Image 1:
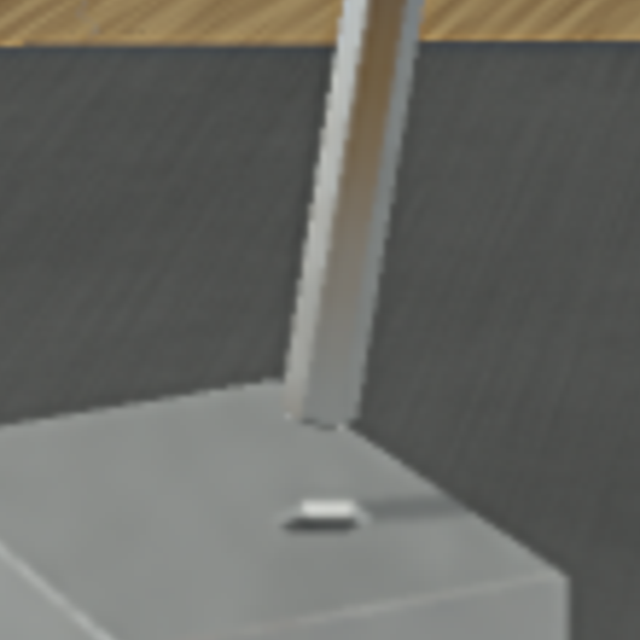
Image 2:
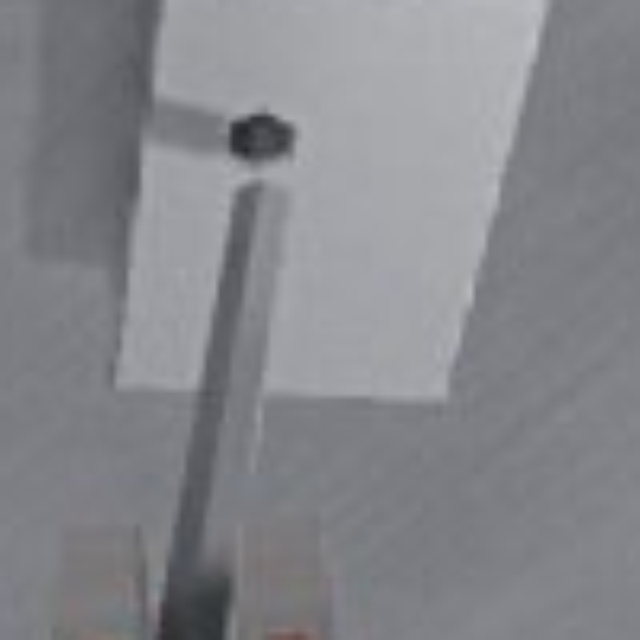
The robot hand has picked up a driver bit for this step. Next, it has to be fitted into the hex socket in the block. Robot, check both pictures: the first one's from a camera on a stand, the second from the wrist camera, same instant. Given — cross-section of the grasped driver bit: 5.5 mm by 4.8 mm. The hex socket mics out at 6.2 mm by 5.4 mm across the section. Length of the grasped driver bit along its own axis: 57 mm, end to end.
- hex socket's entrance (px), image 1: (322, 518)
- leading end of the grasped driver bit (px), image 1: (317, 416)
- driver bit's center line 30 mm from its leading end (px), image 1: (381, 15)
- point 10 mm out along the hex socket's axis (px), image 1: (316, 386)
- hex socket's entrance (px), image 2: (258, 142)
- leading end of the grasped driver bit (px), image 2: (263, 201)
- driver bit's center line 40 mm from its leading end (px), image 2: (211, 520)
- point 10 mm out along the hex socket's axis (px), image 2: (265, 219)
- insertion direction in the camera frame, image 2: [-0.08, -0.73, 0.68]
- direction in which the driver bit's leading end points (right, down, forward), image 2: [0.08, -0.65, 0.75]
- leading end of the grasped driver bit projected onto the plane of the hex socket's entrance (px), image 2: (258, 142)
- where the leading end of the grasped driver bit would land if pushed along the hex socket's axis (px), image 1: (322, 518)

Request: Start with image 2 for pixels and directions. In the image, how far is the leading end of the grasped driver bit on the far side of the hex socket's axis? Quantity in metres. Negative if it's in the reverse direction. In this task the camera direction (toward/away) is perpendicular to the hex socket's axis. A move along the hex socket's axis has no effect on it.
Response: 0.0000

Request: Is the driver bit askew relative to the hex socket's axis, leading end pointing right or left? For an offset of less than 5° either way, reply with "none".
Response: right

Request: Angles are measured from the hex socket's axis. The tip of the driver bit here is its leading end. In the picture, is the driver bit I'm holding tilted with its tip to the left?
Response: No

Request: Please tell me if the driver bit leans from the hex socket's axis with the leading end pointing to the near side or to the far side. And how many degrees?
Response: far side, 7°

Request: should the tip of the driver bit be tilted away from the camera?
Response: no

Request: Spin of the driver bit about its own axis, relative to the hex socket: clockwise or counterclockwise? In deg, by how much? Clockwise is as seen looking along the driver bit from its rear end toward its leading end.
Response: Can't tell exactly from this view: somewhere between 15° clockwise and 15° counterclockwise. A closer look or another angle would help.

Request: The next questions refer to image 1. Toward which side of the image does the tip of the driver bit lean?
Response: Left

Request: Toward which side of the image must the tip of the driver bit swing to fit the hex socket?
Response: Right
